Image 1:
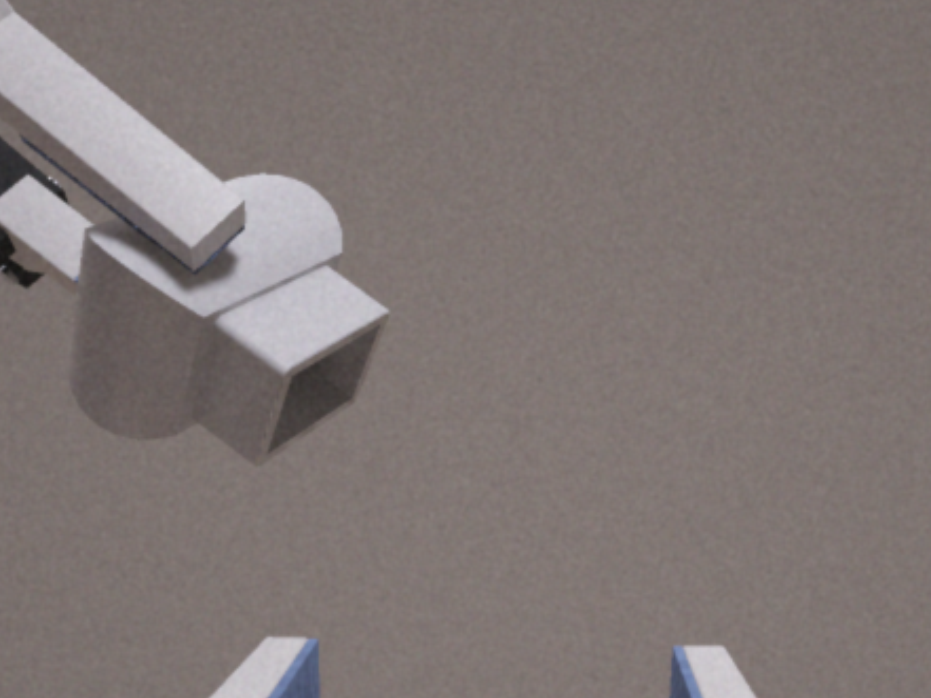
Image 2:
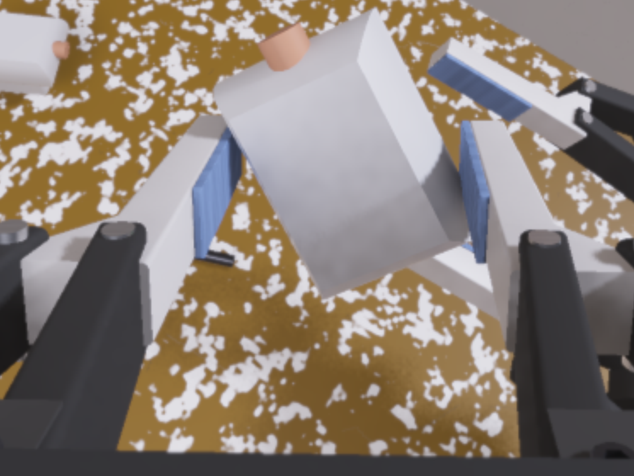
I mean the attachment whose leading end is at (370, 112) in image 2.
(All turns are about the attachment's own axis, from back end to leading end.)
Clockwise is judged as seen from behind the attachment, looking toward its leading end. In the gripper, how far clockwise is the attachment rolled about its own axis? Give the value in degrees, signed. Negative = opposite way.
-28
